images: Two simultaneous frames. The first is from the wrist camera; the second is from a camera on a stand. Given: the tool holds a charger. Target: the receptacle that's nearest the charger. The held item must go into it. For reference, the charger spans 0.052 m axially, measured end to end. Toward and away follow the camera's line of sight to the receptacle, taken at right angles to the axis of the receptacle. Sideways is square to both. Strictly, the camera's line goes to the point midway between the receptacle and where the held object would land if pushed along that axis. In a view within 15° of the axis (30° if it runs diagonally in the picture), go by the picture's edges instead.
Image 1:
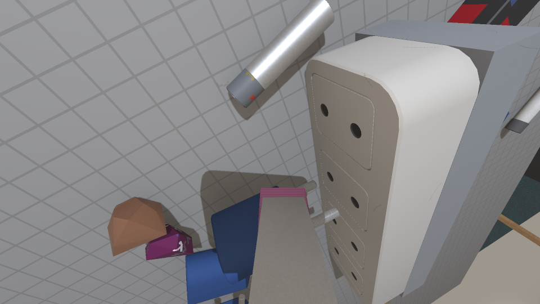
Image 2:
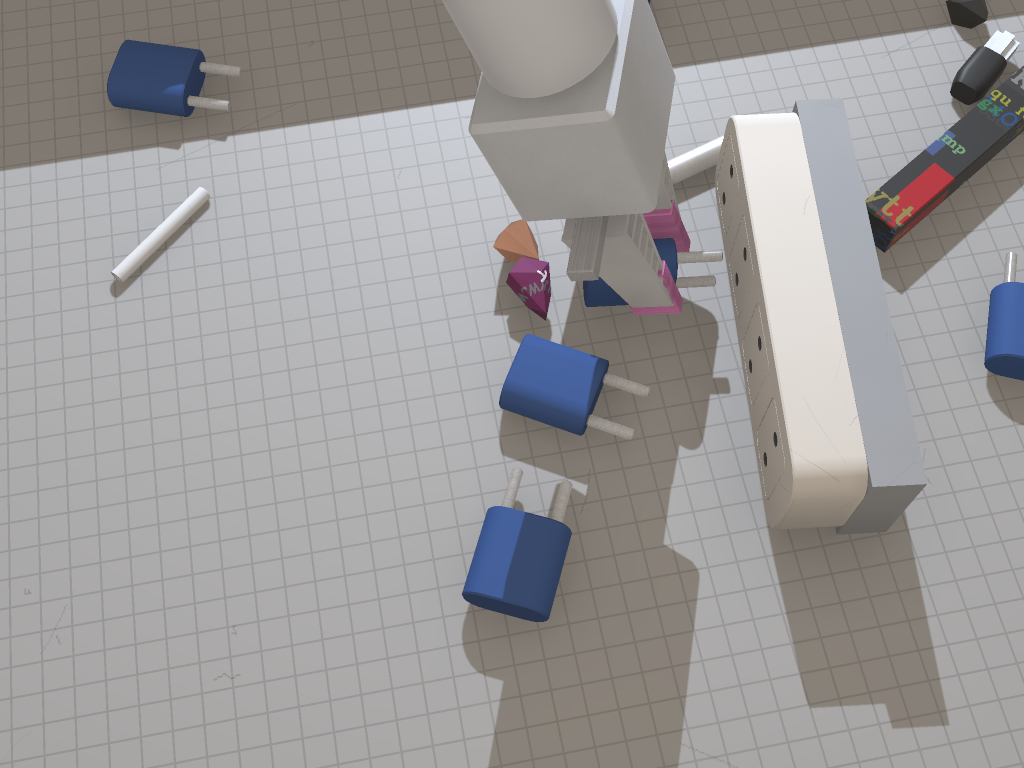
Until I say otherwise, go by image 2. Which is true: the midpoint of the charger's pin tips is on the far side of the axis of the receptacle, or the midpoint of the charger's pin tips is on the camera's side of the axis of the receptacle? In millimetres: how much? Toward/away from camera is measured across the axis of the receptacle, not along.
Far side, 0.1 mm

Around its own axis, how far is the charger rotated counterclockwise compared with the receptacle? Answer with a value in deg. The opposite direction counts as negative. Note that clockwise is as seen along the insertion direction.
0

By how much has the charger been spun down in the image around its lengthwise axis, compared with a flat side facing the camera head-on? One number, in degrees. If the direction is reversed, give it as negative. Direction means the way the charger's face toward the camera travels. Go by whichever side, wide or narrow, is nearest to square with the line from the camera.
-31

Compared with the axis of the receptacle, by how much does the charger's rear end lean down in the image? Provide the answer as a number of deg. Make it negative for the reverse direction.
0
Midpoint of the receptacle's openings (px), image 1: (341, 188)
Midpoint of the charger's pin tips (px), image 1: (325, 196)
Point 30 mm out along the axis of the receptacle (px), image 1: (285, 216)
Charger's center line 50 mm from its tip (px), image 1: (226, 244)
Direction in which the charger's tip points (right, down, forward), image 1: [0.91, -0.39, 0.15]
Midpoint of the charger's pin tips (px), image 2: (718, 268)
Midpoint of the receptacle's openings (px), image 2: (740, 267)
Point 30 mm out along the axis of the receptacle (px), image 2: (664, 270)
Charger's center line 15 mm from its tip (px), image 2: (680, 270)
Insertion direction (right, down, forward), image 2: [1.00, -0.05, 0.03]
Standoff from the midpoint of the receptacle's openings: 8.8 mm
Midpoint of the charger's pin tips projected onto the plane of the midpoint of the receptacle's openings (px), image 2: (740, 267)
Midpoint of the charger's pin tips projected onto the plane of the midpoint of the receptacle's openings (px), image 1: (341, 188)
